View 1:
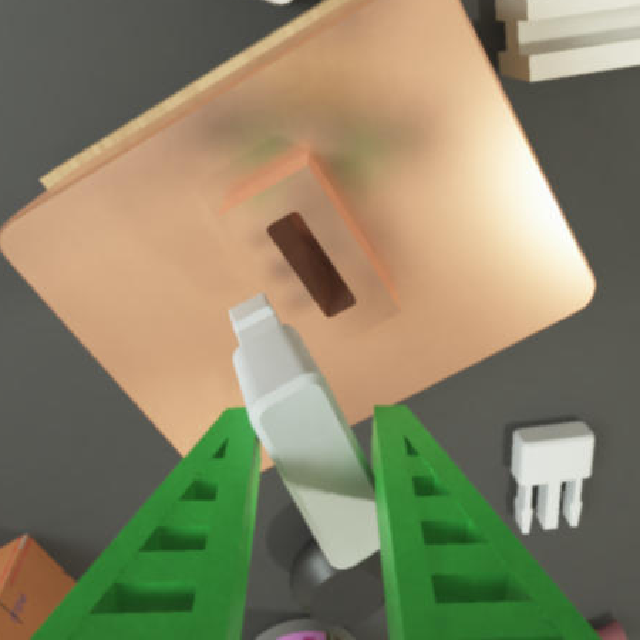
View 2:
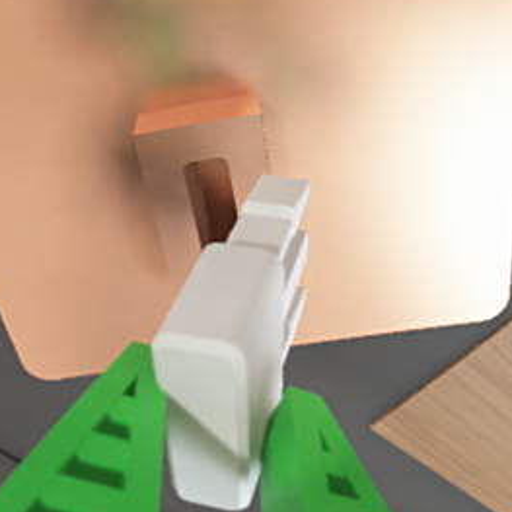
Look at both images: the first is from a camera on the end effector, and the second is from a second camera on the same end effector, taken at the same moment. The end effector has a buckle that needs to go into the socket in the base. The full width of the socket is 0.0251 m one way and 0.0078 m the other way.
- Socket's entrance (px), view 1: (312, 266)
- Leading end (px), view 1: (271, 349)
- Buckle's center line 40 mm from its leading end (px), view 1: (326, 471)
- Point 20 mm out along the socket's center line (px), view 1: (311, 315)
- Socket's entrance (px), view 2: (217, 222)
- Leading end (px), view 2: (284, 239)
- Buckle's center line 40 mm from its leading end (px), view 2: (206, 426)
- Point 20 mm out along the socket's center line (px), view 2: (217, 284)
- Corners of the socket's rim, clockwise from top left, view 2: (181, 163), (226, 156), (249, 277), (208, 283)
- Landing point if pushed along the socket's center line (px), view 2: (277, 192)
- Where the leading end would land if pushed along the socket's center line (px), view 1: (277, 306)
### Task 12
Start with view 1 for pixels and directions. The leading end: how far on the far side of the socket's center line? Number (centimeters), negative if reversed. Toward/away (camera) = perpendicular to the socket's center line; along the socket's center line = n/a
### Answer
1.0
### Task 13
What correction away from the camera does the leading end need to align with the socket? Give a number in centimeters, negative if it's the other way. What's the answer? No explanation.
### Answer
-1.0
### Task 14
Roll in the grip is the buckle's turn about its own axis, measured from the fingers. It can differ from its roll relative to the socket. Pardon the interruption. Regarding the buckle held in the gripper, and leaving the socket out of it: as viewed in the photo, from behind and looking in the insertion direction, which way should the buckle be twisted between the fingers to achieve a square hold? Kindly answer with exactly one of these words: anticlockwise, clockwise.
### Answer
clockwise
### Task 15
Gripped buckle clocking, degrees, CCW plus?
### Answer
+25°
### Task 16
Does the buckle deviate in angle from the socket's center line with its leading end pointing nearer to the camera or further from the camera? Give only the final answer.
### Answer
Further
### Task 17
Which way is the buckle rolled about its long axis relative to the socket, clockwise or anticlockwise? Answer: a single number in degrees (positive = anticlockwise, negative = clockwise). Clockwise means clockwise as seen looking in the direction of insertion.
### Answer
-8
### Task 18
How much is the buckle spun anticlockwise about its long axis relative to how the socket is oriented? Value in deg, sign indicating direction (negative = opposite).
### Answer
-8
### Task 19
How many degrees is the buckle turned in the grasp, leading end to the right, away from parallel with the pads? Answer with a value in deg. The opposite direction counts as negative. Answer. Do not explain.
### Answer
-14
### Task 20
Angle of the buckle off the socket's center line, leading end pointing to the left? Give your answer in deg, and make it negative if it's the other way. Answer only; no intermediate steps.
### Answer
14
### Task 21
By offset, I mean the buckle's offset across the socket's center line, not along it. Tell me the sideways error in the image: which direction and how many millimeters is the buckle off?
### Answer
Left, 7 mm
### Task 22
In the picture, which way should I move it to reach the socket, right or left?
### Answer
right
